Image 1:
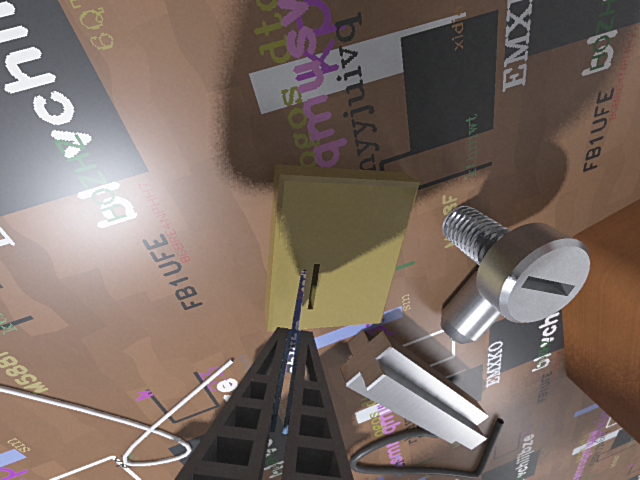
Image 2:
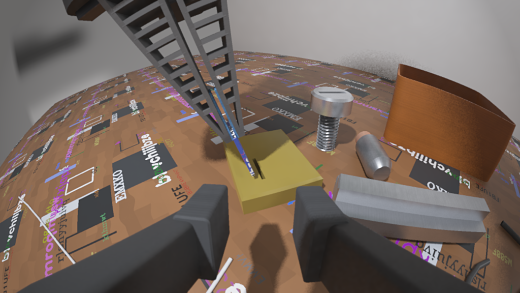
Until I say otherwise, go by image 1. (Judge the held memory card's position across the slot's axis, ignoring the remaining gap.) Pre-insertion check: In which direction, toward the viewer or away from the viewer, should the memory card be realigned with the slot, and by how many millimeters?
Away from the viewer, 2.7 mm

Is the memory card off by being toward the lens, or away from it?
Toward the lens, 2.7 mm.

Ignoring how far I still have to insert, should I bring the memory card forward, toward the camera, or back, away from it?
I should bring it back.

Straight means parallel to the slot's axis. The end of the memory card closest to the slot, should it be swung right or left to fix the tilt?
It should be swung left.

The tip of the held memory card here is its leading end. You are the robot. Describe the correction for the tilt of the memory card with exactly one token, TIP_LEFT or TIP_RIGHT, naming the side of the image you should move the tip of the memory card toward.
TIP_LEFT

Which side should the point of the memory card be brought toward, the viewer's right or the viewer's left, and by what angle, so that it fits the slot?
The viewer's left, 15°

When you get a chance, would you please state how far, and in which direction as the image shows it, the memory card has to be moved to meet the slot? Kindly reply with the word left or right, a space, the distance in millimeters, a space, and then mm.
right 5.9 mm

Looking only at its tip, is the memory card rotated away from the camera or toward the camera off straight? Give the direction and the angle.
Away from the camera, 7°
